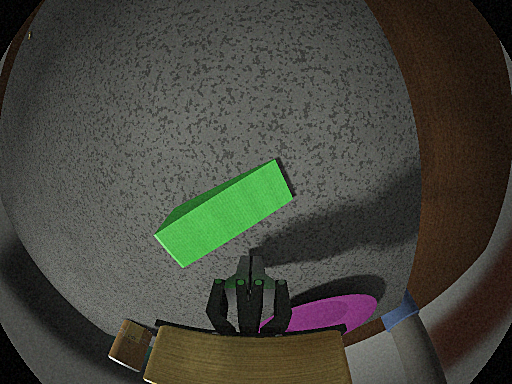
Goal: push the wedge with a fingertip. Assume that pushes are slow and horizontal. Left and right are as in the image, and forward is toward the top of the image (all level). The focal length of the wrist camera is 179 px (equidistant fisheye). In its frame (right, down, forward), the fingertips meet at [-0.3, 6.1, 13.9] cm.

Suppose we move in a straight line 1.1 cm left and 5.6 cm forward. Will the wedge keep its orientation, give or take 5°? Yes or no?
No

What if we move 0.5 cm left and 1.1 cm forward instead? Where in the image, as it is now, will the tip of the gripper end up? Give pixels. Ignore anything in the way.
[245, 256]

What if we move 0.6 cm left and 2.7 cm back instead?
[245, 283]
